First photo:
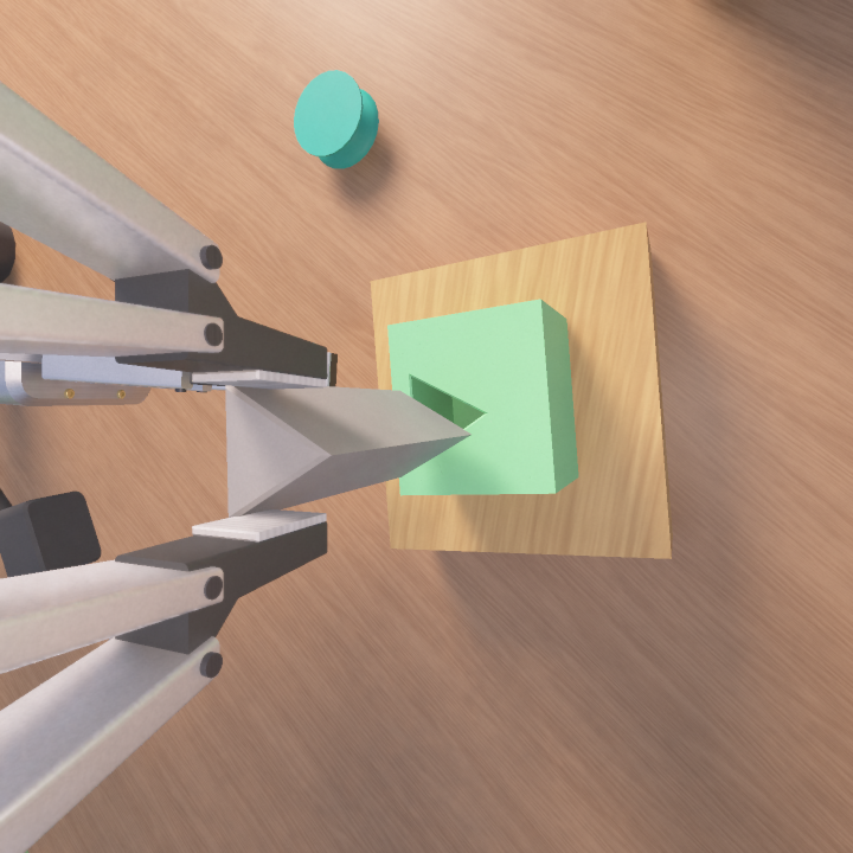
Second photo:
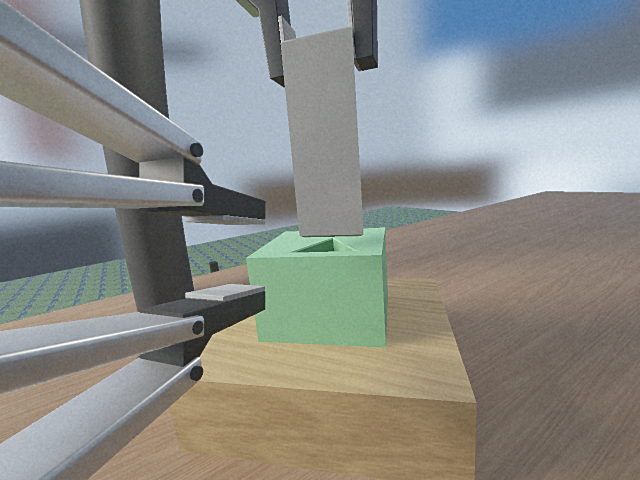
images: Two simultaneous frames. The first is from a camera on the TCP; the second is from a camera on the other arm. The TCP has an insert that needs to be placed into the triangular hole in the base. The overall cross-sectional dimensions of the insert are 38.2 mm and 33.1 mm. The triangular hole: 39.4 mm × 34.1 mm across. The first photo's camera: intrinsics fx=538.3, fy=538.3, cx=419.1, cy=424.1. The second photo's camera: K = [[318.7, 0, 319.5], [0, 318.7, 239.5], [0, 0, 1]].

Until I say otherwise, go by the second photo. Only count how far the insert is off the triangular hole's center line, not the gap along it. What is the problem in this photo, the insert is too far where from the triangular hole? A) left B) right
B
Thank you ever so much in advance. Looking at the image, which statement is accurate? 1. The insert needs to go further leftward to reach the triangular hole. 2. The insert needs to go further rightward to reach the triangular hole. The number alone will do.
1
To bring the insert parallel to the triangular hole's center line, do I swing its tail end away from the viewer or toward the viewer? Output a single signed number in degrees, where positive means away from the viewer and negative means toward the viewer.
-1
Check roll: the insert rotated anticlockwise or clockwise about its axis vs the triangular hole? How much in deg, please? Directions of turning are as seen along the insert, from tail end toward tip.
4° clockwise
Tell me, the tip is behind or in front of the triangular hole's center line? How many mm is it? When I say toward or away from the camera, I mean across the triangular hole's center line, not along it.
3.5 mm in front
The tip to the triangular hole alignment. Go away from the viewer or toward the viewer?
away
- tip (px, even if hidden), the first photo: (424, 434)
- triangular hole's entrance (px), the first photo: (436, 417)
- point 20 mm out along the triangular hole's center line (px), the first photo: (416, 418)
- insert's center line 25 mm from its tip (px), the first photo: (398, 437)
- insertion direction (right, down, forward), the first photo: [0.43, -0.03, 0.90]
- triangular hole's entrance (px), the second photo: (326, 246)
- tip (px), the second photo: (335, 233)
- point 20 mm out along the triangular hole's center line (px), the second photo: (323, 214)
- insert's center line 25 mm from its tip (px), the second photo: (332, 192)
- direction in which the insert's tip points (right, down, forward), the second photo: [0.08, 0.97, 0.21]
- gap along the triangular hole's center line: 8.7 mm
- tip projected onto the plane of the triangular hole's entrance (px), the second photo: (336, 247)
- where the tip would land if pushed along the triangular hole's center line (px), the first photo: (433, 433)
